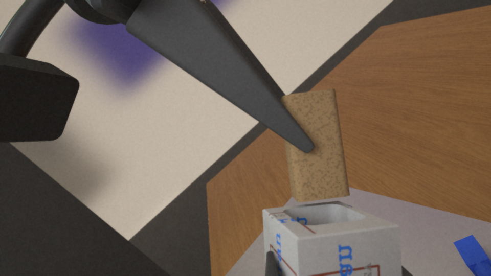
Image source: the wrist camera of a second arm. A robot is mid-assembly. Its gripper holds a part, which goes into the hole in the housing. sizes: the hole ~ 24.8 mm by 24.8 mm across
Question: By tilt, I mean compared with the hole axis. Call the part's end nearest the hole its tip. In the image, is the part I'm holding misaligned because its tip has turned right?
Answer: Yes

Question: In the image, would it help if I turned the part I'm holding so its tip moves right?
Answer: No

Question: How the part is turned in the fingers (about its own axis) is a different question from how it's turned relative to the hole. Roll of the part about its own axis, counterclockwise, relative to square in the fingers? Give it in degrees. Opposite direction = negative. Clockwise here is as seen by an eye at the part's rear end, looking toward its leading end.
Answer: 19

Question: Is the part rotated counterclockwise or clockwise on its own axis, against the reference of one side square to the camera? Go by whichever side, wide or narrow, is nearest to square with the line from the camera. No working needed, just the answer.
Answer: Counterclockwise

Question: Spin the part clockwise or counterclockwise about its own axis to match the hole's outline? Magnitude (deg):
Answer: Counterclockwise, 13°

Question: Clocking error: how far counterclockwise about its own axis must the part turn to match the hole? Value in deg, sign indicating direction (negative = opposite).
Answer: 13

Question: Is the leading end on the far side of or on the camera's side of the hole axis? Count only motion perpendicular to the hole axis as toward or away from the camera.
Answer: Far side

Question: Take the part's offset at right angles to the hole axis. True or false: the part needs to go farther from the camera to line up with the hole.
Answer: False
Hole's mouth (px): [322, 213]
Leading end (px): [319, 195]
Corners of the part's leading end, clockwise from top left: [290, 194], [337, 188], [352, 195], [297, 202]
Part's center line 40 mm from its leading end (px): [306, 104]
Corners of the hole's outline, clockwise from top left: [280, 209], [336, 203], [371, 218], [304, 226]
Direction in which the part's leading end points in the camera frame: [0.13, 0.99, -0.03]
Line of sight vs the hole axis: 75°
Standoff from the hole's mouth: 2.8 mm
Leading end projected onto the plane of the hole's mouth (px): [319, 201]
